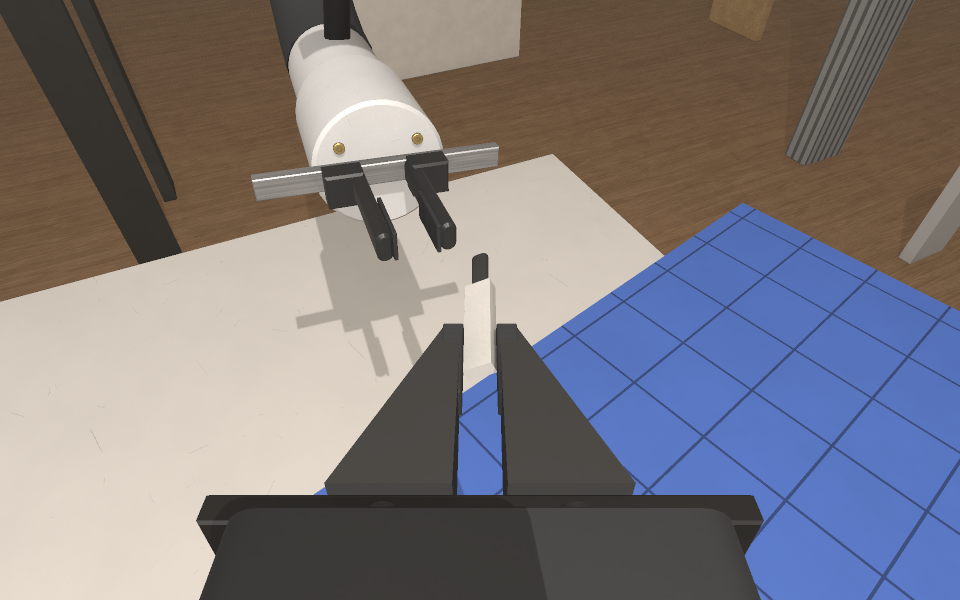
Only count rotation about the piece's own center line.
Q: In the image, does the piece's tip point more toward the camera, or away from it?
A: Away

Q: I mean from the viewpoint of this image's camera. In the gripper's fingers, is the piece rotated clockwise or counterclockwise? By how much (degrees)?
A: 25° counterclockwise

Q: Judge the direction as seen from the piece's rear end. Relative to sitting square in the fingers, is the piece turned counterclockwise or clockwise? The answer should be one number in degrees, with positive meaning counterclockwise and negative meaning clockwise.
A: 25

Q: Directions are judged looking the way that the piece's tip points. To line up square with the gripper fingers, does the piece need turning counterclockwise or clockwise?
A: Clockwise
